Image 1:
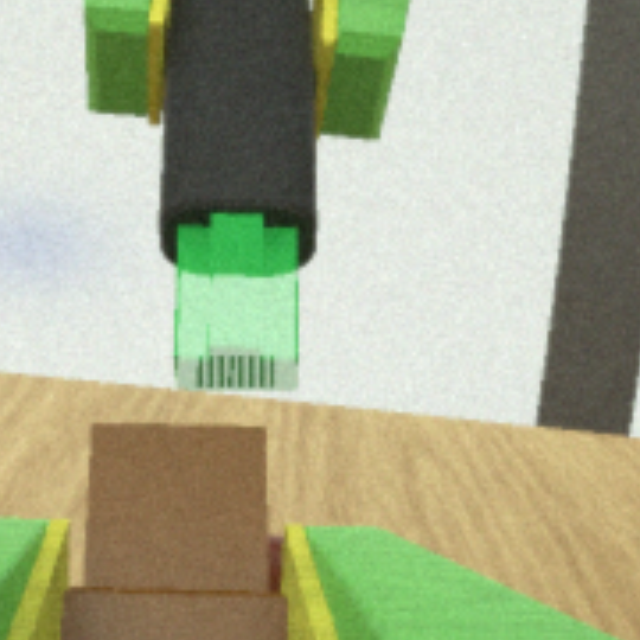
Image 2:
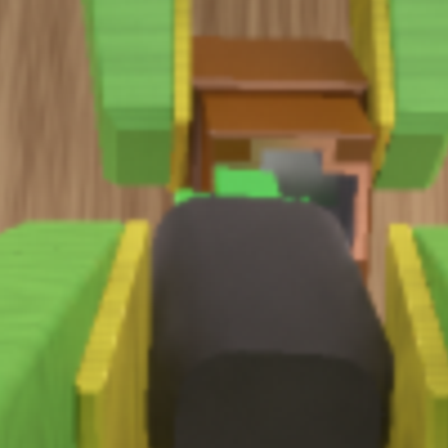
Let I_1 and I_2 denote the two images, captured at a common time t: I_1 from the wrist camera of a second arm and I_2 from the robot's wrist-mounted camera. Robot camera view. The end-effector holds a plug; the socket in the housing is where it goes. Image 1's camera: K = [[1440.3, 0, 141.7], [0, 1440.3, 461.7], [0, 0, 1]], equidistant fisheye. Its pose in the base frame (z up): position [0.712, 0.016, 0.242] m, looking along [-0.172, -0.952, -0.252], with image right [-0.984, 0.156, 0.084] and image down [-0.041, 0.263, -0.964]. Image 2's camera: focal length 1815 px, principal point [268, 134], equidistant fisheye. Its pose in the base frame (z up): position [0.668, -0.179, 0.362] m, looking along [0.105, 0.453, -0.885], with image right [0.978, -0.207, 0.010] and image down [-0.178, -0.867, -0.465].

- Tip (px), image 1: [235, 376]
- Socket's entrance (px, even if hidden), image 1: [178, 459]
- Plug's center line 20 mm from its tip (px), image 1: [238, 202]
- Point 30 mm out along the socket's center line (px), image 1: [184, 198]
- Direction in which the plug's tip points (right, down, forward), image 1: [-0.05, 0.91, -0.41]
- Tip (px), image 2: [239, 230]
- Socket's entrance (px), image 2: [290, 210]
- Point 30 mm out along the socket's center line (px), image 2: [322, 317]
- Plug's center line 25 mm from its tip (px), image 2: [254, 312]
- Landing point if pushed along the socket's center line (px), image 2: [234, 204]
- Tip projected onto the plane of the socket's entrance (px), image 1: [235, 458]
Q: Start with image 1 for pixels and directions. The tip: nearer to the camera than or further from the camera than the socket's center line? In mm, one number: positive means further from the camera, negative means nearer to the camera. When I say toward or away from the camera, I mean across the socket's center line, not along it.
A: -0.5
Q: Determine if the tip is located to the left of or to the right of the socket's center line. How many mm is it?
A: 5.2 mm right
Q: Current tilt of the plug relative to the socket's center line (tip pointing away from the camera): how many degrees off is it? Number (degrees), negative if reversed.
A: 2
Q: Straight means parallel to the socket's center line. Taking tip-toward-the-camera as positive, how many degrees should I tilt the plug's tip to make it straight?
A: 2 degrees
